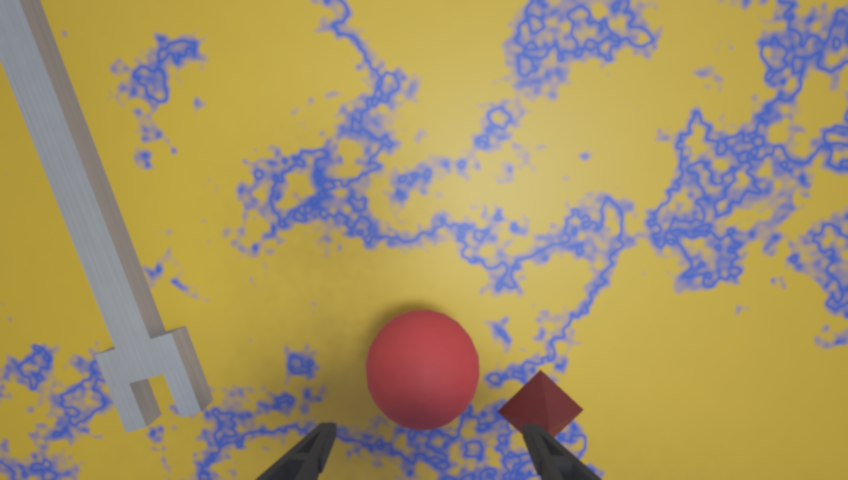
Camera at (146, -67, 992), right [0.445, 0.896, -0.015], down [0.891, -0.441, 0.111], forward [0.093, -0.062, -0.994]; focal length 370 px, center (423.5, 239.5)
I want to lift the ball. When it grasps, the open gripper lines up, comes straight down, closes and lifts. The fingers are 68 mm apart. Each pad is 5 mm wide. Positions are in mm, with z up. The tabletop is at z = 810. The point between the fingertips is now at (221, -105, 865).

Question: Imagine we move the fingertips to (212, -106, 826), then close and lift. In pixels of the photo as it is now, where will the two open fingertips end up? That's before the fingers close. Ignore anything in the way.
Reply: (346, 363) and (490, 364)

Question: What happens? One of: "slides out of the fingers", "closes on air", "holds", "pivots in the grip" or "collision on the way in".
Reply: holds
